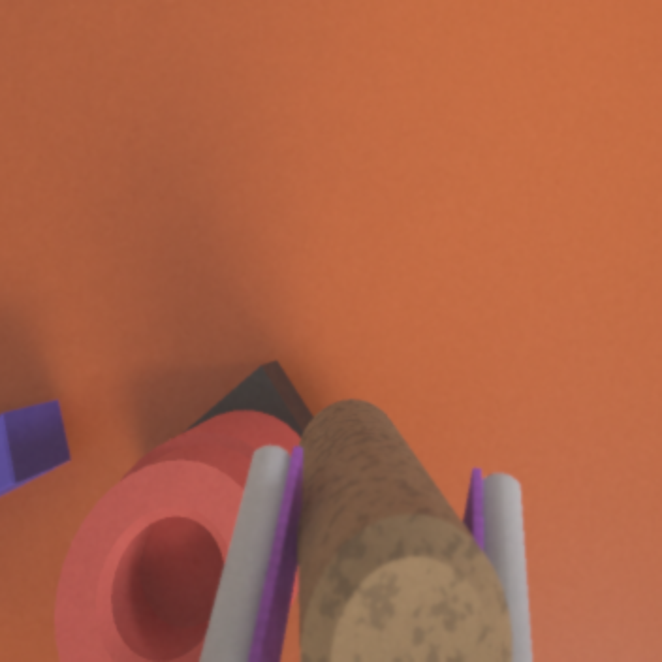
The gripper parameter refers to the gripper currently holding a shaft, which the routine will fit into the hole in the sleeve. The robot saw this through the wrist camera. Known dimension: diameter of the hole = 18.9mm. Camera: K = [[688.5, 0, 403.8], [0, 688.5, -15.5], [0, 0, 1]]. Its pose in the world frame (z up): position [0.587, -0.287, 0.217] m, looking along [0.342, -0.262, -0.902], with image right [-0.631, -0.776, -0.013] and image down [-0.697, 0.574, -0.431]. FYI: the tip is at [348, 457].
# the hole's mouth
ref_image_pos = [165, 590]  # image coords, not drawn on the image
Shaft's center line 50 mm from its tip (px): [395, 605]
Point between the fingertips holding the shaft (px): [382, 505]
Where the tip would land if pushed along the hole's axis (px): [360, 431]
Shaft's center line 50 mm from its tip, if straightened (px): [295, 574]
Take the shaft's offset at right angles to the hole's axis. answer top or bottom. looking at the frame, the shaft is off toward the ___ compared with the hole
top
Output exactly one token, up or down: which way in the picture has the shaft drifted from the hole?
up
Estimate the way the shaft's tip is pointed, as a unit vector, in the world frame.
[0.14, 0.10, -0.99]
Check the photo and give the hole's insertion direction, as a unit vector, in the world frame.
[0.00, 0.00, -1.00]
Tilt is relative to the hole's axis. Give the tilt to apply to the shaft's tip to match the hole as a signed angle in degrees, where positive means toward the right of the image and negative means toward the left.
+9.4°
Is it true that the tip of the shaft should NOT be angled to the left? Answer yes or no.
yes
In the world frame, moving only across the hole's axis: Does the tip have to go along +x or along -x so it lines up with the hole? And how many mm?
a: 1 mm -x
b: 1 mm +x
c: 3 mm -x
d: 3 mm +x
d
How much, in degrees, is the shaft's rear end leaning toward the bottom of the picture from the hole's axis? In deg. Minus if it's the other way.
+2.5
